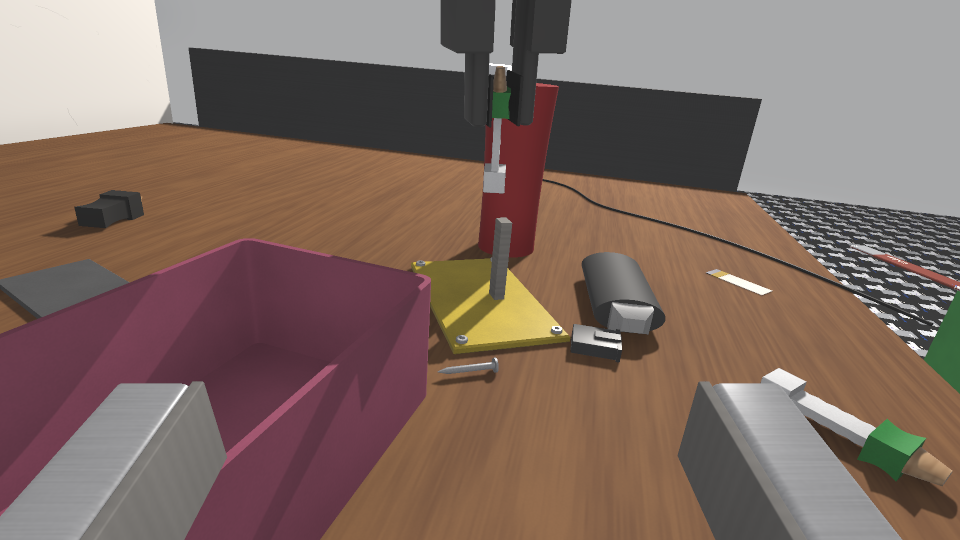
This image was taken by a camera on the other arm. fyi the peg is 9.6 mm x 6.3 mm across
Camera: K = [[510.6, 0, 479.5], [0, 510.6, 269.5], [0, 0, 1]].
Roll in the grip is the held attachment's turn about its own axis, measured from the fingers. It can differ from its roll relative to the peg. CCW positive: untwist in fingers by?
+20.2°
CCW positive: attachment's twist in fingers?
-20.2°
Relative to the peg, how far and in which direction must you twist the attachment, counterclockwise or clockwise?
Twist it 20.9° counterclockwise.
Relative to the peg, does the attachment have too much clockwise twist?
Yes.
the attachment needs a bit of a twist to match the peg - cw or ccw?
ccw
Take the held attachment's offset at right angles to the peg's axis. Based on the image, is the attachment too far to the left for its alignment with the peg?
Yes
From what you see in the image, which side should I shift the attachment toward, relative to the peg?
The right
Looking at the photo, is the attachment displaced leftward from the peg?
Yes
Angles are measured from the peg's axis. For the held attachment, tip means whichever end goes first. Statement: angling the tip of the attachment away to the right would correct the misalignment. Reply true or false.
false
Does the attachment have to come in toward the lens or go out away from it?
in
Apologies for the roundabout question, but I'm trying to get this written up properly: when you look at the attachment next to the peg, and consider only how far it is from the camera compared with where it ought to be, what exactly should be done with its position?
Move it closer to the camera
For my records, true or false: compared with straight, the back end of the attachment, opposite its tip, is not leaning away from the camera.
True
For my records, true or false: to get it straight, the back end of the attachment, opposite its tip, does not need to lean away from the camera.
False
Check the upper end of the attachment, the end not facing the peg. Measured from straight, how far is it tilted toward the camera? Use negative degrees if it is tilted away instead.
6.5°
